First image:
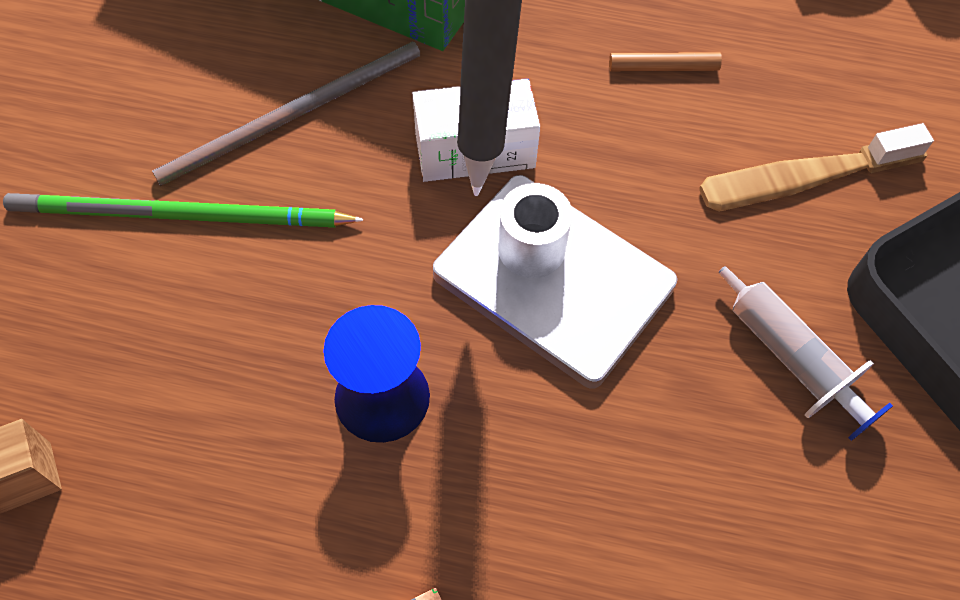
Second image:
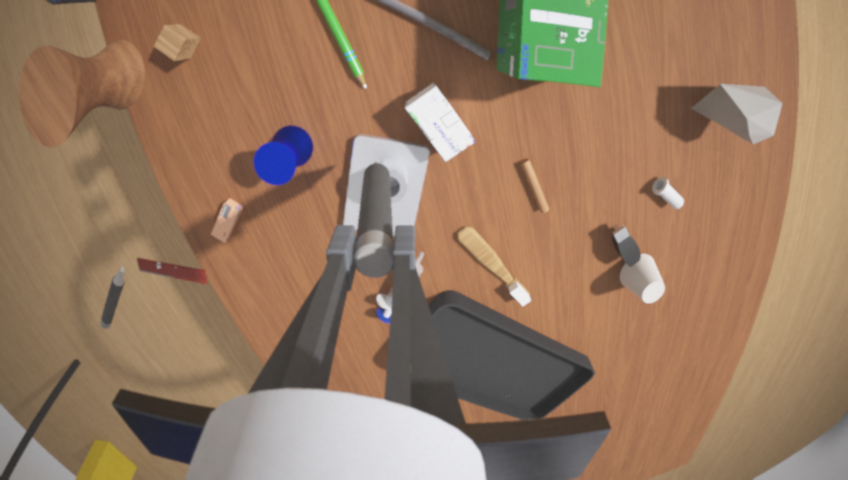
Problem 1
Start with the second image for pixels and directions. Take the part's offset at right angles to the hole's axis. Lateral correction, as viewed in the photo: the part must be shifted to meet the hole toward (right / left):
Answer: Right

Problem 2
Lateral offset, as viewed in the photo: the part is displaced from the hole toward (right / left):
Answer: Left

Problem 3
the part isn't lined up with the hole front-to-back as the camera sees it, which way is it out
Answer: forward, toward the camera

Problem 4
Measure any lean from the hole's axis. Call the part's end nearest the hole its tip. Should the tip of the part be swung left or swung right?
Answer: It should be swung right.

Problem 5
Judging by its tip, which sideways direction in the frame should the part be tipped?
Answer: Right
